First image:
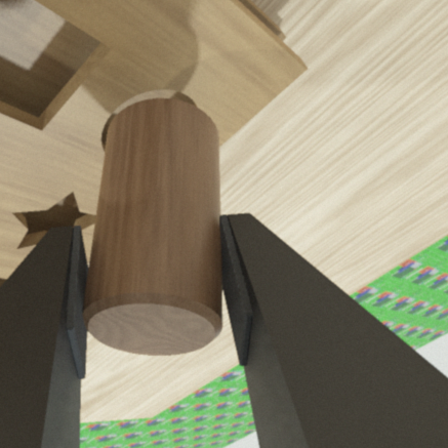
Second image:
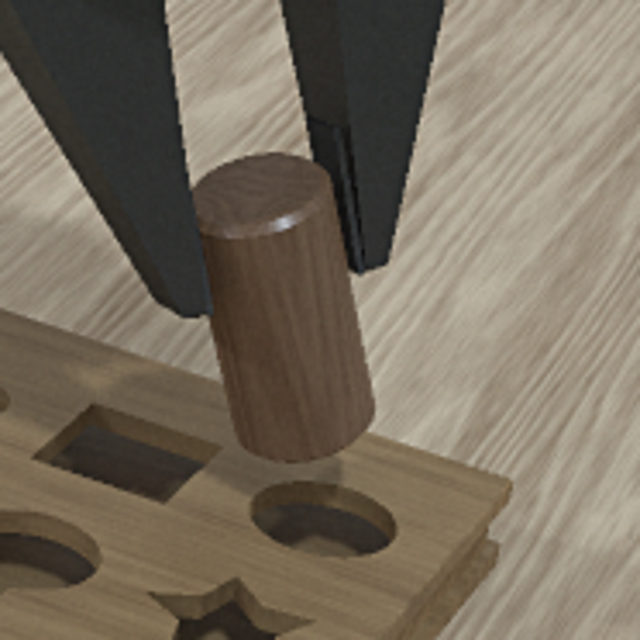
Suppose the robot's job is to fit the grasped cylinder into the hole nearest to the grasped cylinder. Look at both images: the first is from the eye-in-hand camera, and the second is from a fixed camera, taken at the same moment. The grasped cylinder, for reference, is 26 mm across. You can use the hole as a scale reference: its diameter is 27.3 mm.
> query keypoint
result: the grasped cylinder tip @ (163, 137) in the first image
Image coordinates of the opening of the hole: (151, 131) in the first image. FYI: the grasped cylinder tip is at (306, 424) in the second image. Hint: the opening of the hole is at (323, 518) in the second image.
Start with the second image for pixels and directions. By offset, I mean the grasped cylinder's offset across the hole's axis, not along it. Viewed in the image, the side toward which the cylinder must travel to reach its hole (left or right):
Right
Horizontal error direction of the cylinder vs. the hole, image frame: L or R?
L
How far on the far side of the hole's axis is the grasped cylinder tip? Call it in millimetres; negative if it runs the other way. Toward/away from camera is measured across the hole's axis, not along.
9.5
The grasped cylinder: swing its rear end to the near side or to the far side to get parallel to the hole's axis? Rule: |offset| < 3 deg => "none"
Far side
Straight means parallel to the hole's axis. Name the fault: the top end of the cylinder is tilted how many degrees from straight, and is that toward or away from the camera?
9 degrees toward the camera
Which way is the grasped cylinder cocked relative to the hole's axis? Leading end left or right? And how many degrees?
Right, 18 deg
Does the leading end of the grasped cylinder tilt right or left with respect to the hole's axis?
Right
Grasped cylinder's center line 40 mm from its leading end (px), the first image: (154, 288)
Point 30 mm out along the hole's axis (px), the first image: (188, 219)
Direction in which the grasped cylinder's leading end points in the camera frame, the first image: [0.06, -0.84, 0.54]
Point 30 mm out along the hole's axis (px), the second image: (349, 370)
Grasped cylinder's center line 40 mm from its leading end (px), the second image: (265, 234)
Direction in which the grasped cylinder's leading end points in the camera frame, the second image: [0.16, 0.73, 0.66]
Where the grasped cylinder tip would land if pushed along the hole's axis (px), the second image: (295, 488)
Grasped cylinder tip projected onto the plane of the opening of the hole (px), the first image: (147, 99)
